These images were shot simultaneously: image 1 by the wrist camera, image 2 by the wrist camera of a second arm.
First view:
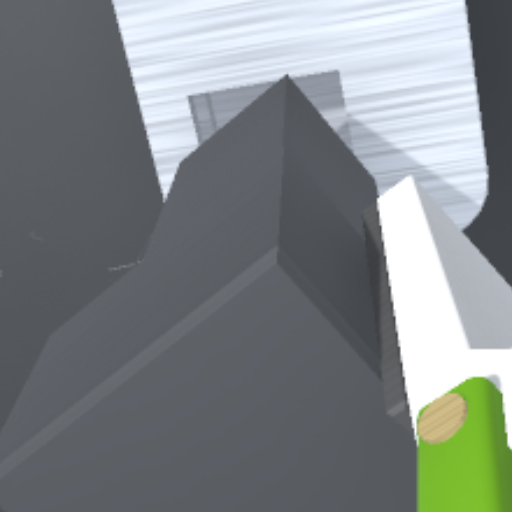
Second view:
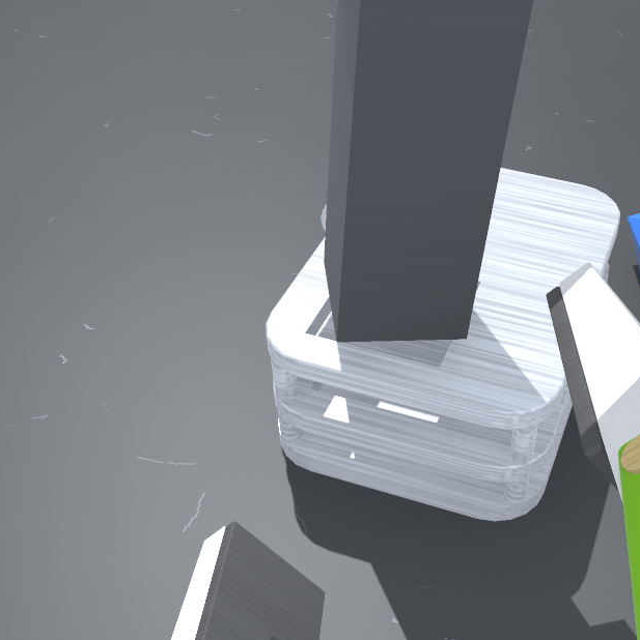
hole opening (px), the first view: (277, 156)
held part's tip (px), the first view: (278, 171)
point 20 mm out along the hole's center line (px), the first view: (268, 190)
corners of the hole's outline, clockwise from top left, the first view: (187, 95), (338, 69), (364, 214), (220, 236)
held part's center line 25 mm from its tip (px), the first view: (275, 208)
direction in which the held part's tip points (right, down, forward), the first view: [0.00, -0.37, 0.93]
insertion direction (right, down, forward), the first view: [0.07, -0.43, 0.90]
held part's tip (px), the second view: (393, 299)
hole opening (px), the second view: (396, 306)
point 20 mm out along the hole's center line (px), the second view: (395, 233)
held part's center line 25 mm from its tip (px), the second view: (404, 202)
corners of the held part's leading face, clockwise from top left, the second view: (323, 261), (443, 260), (466, 339), (336, 342)
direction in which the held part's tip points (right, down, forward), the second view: [-0.13, 0.71, 0.69]
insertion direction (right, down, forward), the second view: [-0.04, 0.70, 0.72]
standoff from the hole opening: 3.7 mm
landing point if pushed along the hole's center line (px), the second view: (393, 311)
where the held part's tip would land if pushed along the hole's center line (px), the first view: (279, 165)
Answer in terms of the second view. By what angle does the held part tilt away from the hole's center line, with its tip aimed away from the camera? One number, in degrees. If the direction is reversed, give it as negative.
-1
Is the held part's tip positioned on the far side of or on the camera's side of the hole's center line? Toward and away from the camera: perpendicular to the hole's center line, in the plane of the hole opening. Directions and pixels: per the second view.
camera's side
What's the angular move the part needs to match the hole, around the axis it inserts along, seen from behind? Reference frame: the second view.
29 degrees clockwise
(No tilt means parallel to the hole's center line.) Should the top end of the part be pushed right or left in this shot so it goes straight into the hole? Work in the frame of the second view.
Left.
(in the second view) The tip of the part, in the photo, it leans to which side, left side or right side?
left
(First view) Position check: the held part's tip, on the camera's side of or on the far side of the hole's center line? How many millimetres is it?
1.7 mm to the far side
